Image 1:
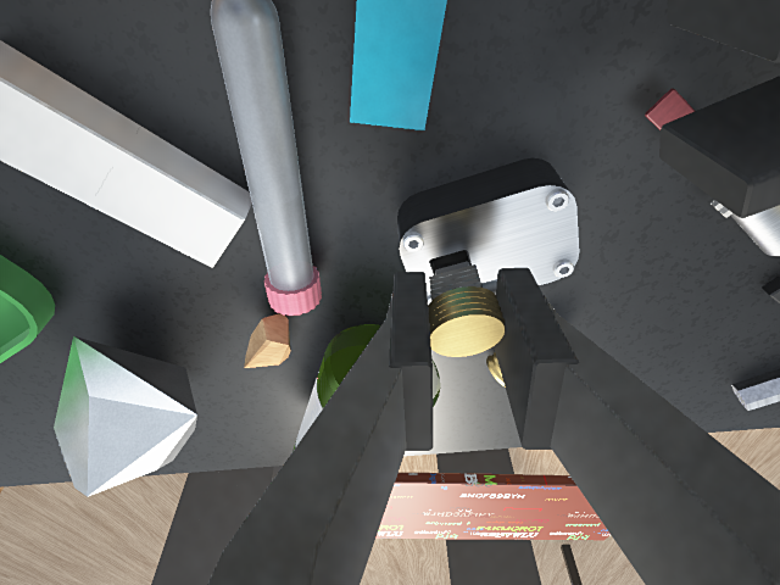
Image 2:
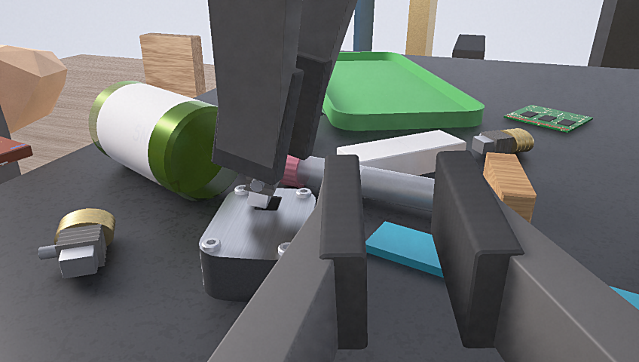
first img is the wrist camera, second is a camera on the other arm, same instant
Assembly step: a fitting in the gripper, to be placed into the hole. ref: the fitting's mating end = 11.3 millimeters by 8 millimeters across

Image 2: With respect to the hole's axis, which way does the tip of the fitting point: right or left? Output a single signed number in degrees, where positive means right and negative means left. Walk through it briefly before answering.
Tip at (259, 200)
10 mm back along its center line: (263, 178)
If it were straight, that would be at (258, 178)
The difference has a component of 4.9 px right
At about 2.53 px/mm, that's 4.9 / 2.53 = 1.9 mm
Its back end leans asin(1.9 / 10) = 11° that way, so its tip points left
Final answer: -11
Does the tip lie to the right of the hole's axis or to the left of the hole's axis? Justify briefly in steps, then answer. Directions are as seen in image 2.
Tip at (259, 200), hole at (268, 202)
Gap along the axis ≈ 0.9 mm
Pushed straight in, it lands at (259, 202)
Its miss has a component of 8.9 px left
Scale that way ≈ 2.47 px/mm
Offset = 8.9 / 2.47 = 3.6 mm
Final answer: left
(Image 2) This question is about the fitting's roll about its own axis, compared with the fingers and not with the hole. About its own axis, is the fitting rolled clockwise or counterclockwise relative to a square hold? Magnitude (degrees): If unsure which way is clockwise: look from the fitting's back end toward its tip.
counterclockwise, 15°
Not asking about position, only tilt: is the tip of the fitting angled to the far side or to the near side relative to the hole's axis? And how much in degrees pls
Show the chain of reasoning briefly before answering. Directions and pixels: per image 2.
If it were straight, the fitting would be seen about 63° from end-on
It's seen about 60° from end-on
Its back end leans 63 - 60 = 3° to the near side, so its tip points to the far side
Final answer: far side, 3°
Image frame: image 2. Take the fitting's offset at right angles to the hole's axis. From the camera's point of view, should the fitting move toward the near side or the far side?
Toward the near side.
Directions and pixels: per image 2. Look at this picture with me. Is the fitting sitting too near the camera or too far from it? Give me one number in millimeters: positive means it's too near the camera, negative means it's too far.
-0.7 mm
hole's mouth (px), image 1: (451, 265)
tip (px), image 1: (454, 275)
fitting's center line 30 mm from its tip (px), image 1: (464, 328)
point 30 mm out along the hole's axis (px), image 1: (465, 333)
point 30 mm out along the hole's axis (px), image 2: (265, 132)
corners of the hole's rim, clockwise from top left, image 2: (261, 195), (281, 197), (276, 210), (255, 209)
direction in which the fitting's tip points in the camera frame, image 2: [-0.21, 0.88, 0.43]
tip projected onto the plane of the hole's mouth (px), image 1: (453, 273)
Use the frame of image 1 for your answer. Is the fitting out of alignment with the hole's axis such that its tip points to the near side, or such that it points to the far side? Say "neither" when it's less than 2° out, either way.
far side
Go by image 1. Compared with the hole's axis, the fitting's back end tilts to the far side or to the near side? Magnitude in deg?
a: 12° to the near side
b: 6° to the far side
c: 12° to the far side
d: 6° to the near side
a
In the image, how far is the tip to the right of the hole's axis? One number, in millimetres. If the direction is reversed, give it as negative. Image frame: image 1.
0.4
